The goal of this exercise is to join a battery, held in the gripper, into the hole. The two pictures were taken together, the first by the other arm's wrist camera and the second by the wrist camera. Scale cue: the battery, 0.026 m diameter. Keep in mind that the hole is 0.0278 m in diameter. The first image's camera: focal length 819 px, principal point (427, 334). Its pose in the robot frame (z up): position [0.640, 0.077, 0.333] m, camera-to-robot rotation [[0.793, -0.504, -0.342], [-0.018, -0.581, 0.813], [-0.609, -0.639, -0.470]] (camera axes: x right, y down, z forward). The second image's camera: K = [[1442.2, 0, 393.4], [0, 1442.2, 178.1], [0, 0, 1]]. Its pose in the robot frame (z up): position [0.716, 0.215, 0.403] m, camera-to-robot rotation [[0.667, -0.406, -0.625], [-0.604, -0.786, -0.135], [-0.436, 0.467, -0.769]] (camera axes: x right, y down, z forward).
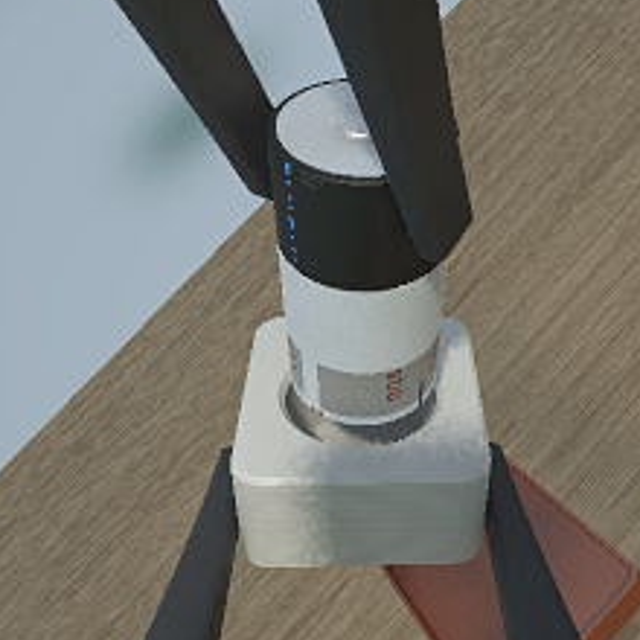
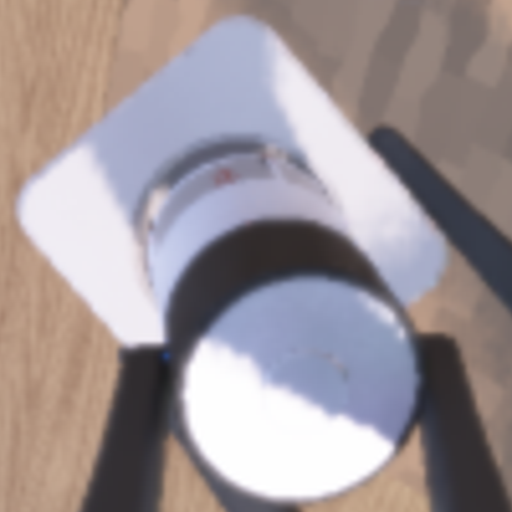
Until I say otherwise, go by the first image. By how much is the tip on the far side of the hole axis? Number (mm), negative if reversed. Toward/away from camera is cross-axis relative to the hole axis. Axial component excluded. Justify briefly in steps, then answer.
Tip at (364, 368), hole at (361, 390)
Gap along the axis ≈ 5.7 mm
Pushed straight in, it lands at (364, 393)
Its miss has a component of 2.5 px nearer to the camera
Scale that way ≈ 3.48 px/mm
Offset = 2.5 / 3.48 = 0.7 mm
Answer: -0.7
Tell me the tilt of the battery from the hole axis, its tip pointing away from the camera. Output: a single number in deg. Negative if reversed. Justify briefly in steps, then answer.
If it were straight, the battery would be seen about 52° from end-on
It's seen about 41° from end-on
Its rear end leans 52 - 41 = 11° nearer to the camera, so its tip points further from the camera
Answer: 11
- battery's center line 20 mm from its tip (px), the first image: (363, 287)
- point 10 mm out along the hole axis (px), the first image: (360, 347)
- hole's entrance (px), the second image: (240, 241)
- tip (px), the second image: (246, 248)
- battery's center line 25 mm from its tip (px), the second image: (271, 309)
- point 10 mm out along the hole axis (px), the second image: (239, 252)
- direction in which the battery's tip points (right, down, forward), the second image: [-0.21, -0.24, 0.95]
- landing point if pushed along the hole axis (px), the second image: (246, 242)
